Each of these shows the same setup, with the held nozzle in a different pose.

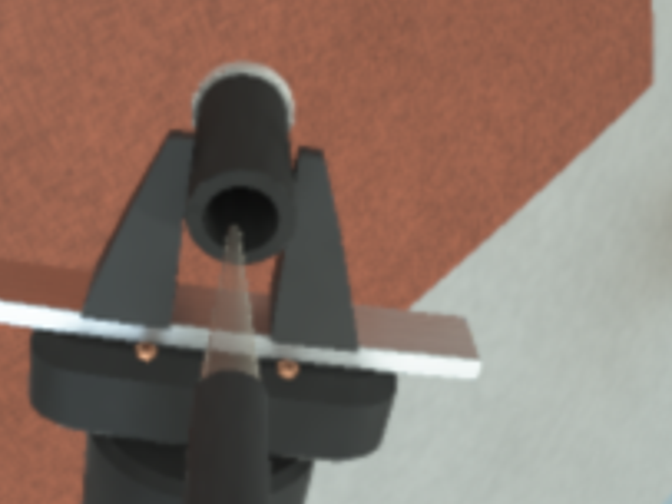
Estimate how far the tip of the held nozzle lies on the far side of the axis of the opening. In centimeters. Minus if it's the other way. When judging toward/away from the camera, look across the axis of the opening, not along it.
0.02
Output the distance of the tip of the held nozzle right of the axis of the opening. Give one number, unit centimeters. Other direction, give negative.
-0.14
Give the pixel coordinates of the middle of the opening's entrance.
(240, 219)

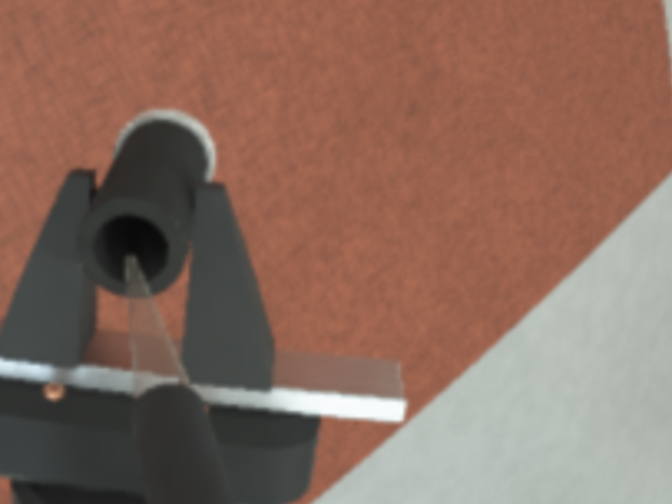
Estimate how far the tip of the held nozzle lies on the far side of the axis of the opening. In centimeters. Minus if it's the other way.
0.20
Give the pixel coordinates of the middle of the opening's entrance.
(131, 249)

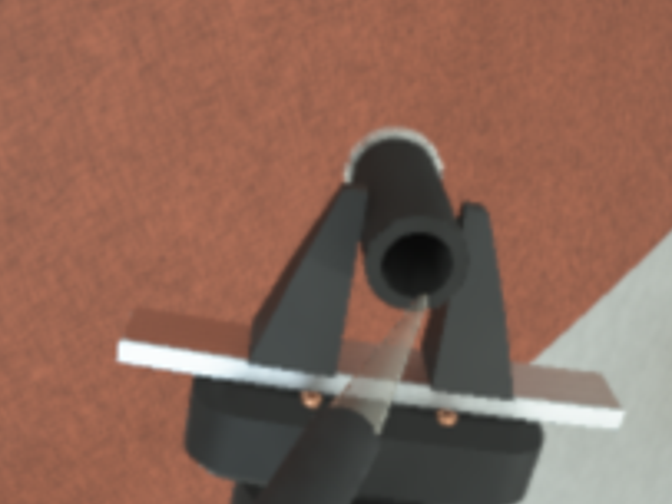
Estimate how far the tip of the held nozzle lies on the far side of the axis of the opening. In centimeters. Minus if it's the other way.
0.11
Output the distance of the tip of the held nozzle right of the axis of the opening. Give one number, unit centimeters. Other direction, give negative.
-0.06
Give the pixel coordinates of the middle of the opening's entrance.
(417, 265)

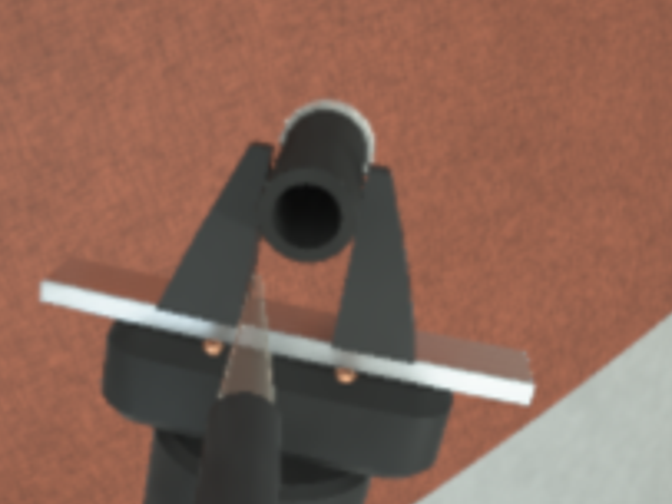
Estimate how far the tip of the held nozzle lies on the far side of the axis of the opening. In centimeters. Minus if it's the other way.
0.88
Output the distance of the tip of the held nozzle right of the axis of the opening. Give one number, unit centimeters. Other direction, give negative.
-0.63
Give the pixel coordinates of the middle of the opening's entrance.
(306, 216)

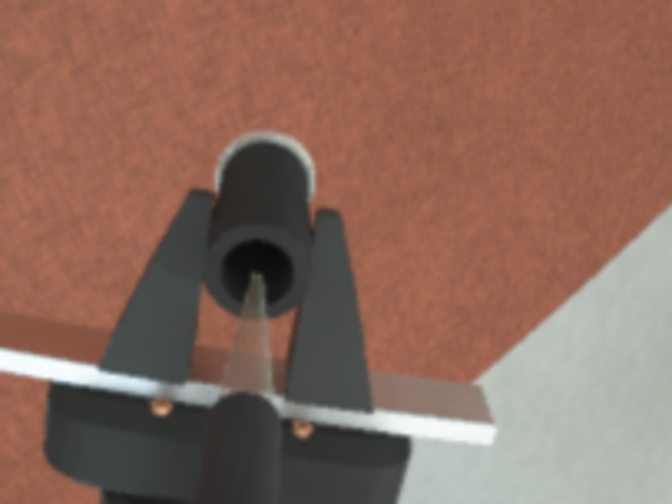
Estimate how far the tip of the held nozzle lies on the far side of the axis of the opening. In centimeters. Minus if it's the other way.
0.00
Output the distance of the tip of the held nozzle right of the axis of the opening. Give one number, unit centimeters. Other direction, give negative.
0.00
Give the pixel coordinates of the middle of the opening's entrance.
(257, 273)

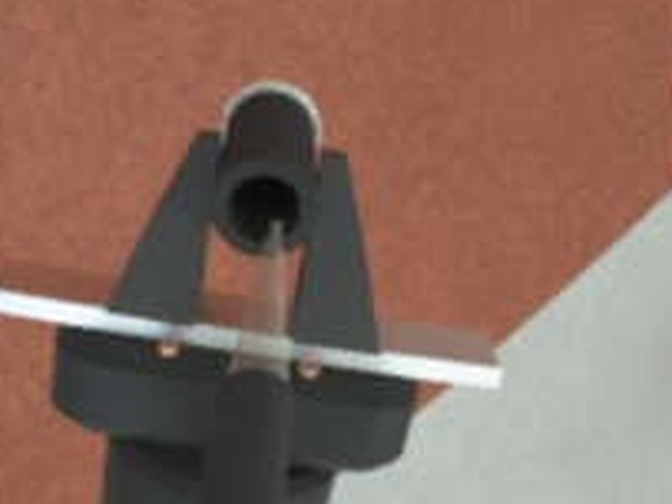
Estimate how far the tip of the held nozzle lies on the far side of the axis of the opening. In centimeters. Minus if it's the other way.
-0.13
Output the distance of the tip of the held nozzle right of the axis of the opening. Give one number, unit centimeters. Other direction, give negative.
0.27
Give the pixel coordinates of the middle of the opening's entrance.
(264, 209)

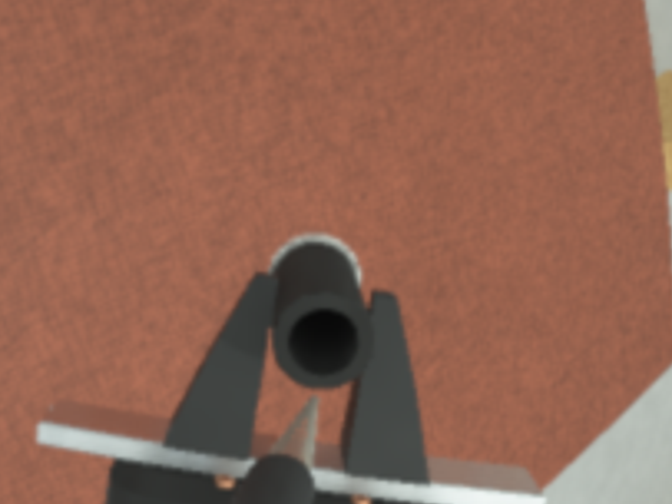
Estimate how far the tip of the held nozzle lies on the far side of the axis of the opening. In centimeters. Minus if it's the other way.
1.02
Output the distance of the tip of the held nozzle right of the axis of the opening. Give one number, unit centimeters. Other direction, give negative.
-0.37
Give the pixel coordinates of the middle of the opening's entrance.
(323, 342)

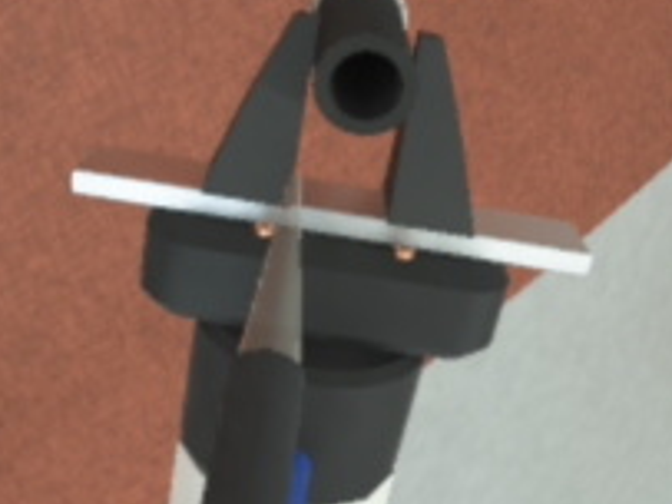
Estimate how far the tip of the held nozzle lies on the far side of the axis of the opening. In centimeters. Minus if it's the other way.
1.06
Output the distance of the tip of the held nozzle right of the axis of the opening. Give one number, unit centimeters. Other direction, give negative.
-1.52
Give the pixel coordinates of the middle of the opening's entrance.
(366, 86)
